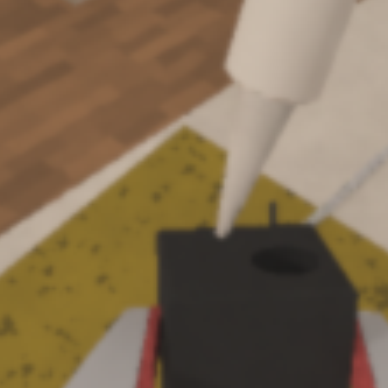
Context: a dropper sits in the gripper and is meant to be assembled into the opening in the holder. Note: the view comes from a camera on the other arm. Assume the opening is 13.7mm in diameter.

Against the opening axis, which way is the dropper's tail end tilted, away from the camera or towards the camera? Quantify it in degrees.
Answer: 7° towards
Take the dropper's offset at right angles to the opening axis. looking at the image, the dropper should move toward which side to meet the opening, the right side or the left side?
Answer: the right side
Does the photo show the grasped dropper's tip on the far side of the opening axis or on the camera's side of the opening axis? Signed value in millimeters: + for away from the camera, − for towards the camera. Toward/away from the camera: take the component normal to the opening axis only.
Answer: -4.1
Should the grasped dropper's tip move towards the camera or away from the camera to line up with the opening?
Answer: Away
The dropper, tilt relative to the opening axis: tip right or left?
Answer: Left
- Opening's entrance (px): (286, 260)
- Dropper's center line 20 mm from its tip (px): (254, 136)
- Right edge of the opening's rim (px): (322, 260)
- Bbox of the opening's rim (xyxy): [250, 246, 322, 274]
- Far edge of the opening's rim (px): (285, 246)
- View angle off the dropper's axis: 62°
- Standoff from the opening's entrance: 6.7 mm
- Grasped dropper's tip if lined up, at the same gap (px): (287, 227)
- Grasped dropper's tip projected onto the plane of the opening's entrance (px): (221, 267)
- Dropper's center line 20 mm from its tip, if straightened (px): (221, 126)
